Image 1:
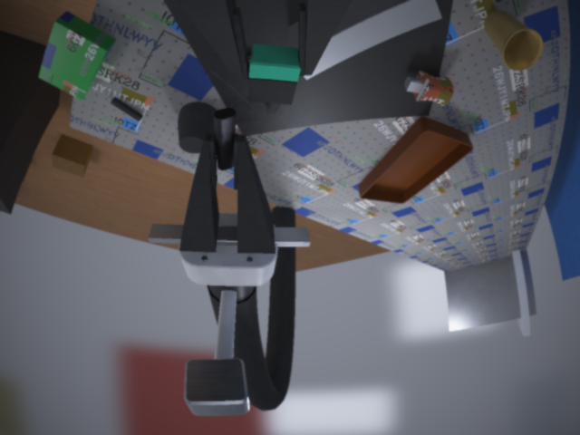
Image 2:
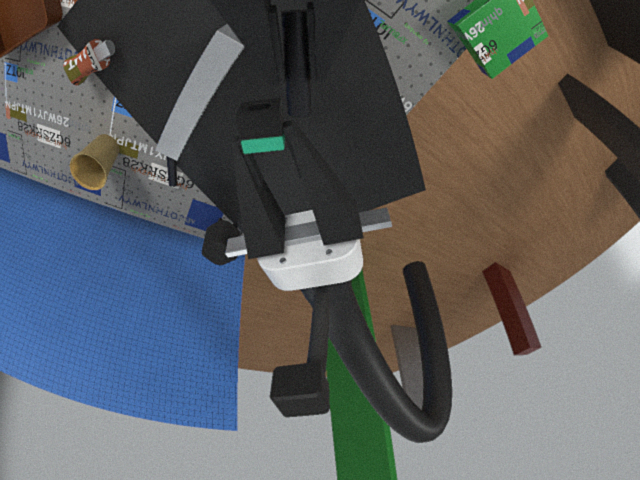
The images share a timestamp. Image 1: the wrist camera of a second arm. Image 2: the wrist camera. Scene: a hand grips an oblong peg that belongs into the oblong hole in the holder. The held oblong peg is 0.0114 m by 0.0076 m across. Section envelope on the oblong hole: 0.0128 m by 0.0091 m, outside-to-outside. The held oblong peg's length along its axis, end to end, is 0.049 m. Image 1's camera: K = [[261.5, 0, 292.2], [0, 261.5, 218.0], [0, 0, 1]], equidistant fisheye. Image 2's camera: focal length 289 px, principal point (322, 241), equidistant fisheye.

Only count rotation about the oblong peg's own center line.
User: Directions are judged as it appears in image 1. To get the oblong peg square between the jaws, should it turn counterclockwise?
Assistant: no
